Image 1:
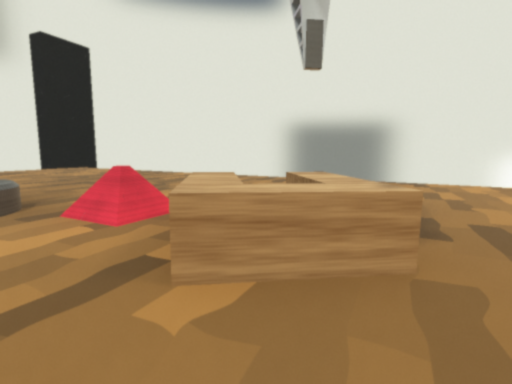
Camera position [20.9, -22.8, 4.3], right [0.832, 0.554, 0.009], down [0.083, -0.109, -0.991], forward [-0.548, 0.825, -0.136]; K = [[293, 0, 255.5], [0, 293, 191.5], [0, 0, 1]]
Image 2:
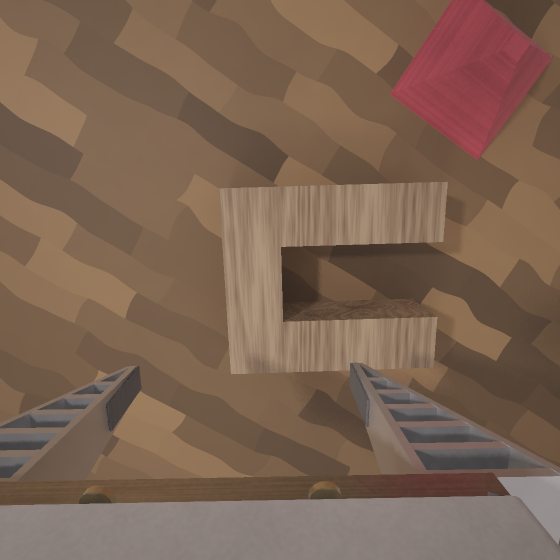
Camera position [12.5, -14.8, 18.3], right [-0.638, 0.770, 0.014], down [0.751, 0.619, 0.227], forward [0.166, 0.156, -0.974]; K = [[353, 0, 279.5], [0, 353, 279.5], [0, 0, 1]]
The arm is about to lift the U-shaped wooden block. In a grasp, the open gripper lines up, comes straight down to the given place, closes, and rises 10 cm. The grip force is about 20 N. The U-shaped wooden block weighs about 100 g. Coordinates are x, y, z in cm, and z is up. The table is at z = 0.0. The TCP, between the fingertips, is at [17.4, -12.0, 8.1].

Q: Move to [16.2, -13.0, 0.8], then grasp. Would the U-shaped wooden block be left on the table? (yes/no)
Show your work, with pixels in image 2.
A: Open fingertips: [191, 278] and [321, 276]
Their height above the table: 0.8 cm
Way in: clear.
The fingers overlap it by 2.2 cm from their tips.
Width at the pads: 2.5 cm
Once gripped, the pads press on it head-on.
Weight: about 100 g
Center of mass: [317, 276], 3.2 cm horizontally from the middle of where it's gripped
The pads can hold that.
Answer: no

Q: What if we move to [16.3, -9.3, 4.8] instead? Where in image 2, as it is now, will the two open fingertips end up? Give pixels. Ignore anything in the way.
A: [239, 357] and [398, 354]

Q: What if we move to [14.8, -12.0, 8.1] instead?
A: [189, 316] and [406, 313]
